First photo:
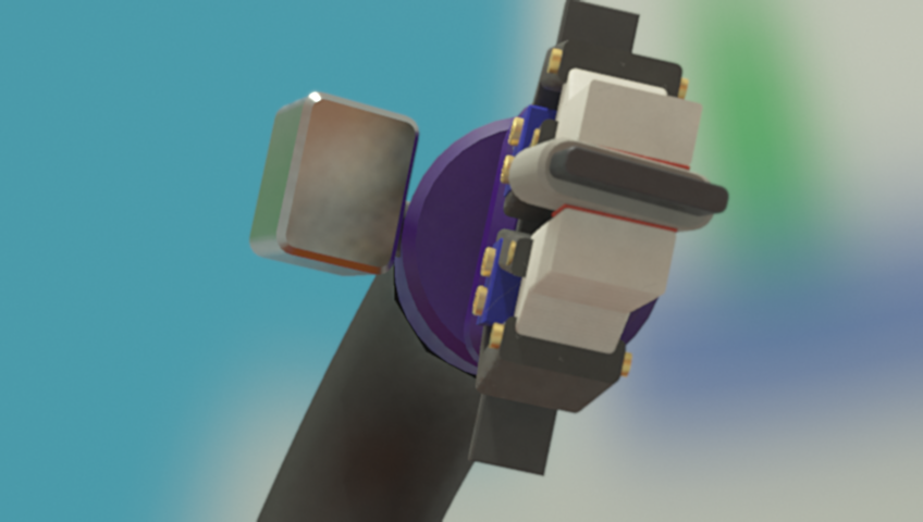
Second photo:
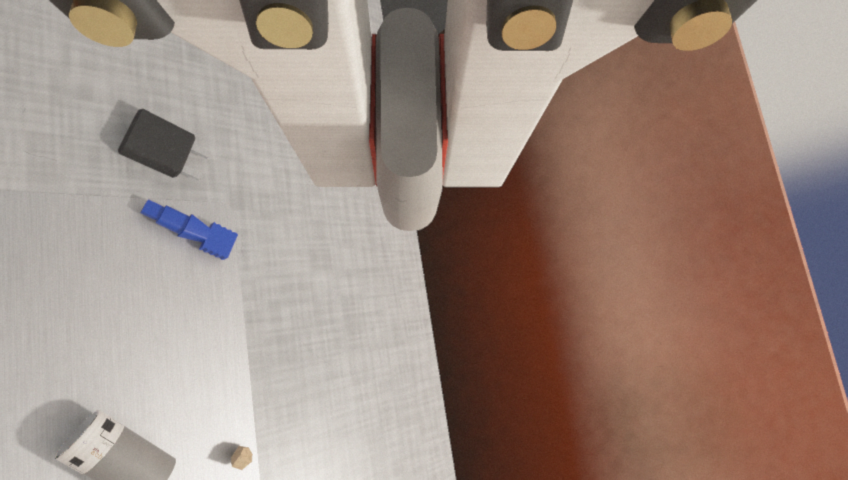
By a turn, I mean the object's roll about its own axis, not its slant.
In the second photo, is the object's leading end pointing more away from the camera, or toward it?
Away
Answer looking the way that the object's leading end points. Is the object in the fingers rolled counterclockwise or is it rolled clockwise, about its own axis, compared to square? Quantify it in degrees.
1° counterclockwise
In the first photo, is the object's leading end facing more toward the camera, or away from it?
Toward
